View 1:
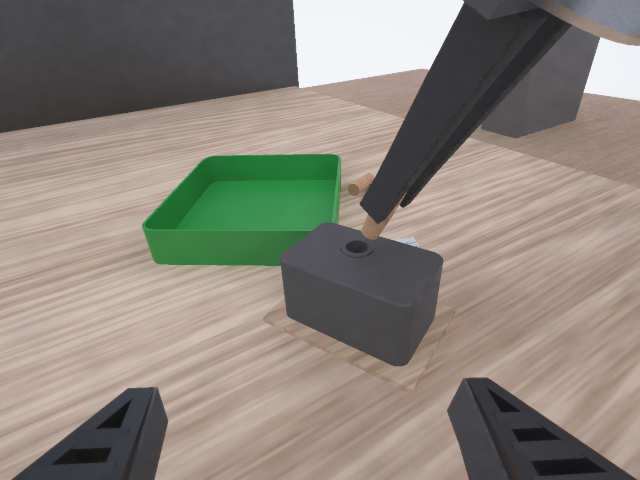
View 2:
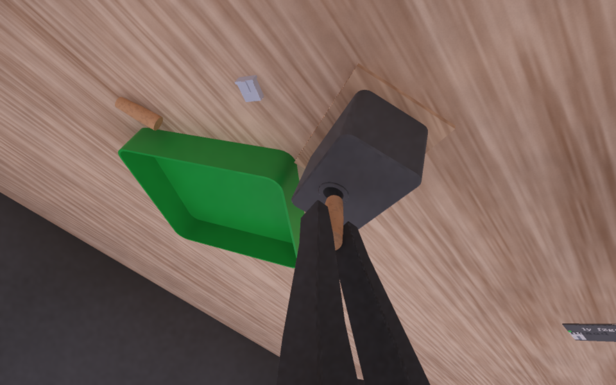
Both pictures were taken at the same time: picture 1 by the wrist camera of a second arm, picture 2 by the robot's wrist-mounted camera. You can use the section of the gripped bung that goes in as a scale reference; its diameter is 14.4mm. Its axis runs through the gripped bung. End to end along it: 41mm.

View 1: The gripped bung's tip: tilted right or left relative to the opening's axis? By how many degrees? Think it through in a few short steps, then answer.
Tip at (369, 233)
10 mm back along its center line: (375, 221)
If it were straight, that would be at (370, 219)
The difference has a component of 5.6 px right
At about 1.62 px/mm, that's 5.6 / 1.62 = 3.5 mm
Its tail end leans asin(3.5 / 10) = 20° that way, so its tip points left
=> left, 20°
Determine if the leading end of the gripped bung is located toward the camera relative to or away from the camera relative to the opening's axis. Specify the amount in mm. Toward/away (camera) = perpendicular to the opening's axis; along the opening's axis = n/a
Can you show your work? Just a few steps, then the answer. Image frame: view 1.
View 1: tip at (369, 233), opening at (357, 246)
View 2: tip at (334, 202), opening at (333, 194)
Let g be the gap along the axis, d the offset away from view 1's camera, and s the offset to the right in view 1
s ≈ 8.1 mm
In view 1 it looks 8.7 mm out along the axis: 0.84 g + 0.55 d - 0.01 s = 8.7
In view 2 it looks 2.6 mm across the axis (right is positive): -0.98 d - 0.21 s = 2.6
Solving: g = 13.3 mm, d = -4.4 mm
=> toward, 4.4 mm
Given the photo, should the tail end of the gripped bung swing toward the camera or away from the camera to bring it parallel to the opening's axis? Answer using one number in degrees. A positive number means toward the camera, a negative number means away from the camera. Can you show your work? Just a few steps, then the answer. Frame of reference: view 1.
Tip at (369, 233)
10 mm back along its center line: (375, 221)
If it were straight, that would be at (370, 219)
The difference has a component of 1.3 px toward the camera
At about 0.79 px/mm, that's 1.3 / 0.79 = 1.6 mm
Its tail end leans asin(1.6 / 10) = 9° that way, so its tip points away from the camera
=> -9
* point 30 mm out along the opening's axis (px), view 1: (357, 206)
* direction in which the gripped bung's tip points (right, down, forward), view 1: [-0.28, 0.68, 0.67]
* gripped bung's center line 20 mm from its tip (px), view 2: (331, 219)
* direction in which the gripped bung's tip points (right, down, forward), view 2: [0.15, -0.49, 0.86]
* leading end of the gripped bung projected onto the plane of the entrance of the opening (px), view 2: (339, 188)
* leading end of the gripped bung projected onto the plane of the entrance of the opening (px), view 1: (369, 250)
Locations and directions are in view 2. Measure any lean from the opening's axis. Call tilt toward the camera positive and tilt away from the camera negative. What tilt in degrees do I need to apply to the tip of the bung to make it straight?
+22°
